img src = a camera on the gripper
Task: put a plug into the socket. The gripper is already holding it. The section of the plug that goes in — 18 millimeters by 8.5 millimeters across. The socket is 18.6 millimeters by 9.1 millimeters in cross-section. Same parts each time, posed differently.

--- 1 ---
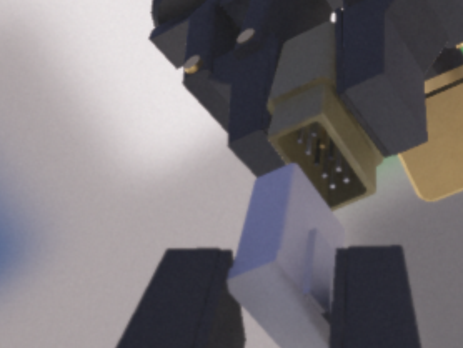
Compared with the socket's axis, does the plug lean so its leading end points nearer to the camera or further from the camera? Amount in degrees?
0°
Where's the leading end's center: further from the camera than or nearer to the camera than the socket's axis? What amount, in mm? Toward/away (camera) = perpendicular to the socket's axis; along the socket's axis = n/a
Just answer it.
further, 4 mm
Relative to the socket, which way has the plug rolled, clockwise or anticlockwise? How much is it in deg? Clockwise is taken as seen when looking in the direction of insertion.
0°
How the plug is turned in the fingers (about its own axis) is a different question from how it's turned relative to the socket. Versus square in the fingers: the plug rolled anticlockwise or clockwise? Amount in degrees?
anticlockwise, 27°
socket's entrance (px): (322, 166)
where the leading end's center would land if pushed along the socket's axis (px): (304, 181)

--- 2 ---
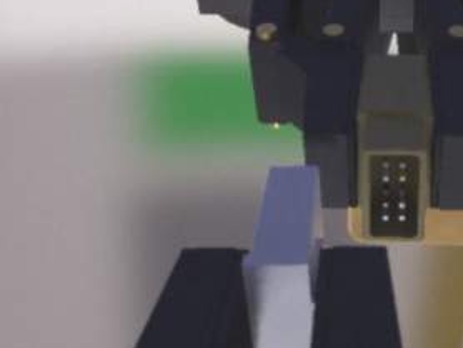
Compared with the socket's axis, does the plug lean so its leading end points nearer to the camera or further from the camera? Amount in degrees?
nearer, 2°
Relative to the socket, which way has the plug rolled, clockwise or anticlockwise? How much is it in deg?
0°
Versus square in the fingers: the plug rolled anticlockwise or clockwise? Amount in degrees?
0°
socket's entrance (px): (393, 197)
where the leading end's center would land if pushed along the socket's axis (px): (299, 193)
